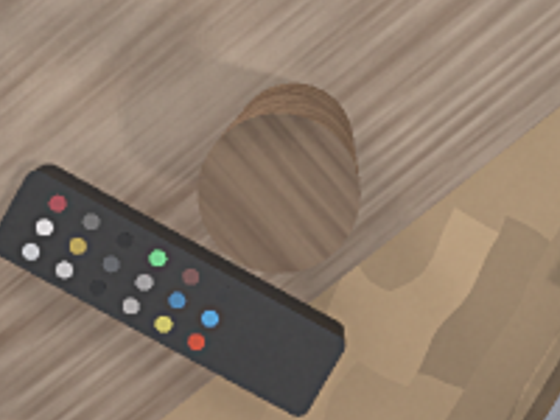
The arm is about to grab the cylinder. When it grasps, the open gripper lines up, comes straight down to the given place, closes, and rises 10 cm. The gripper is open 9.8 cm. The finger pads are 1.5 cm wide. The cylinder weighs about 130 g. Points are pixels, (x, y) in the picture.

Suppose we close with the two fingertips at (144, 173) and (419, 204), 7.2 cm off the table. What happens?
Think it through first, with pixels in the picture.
Way in: clear.
The fingers overlap it by 2.8 cm from their tips.
Width at the pads: 5.2 cm
Once gripped, the pads press on it head-on.
Weight: about 130 g
Center of mass: (287, 164), 0.5 cm horizontally from the middle of where it's gripped
The pads can hold that.
Answer: It's held firmly, and lifts cleanly.
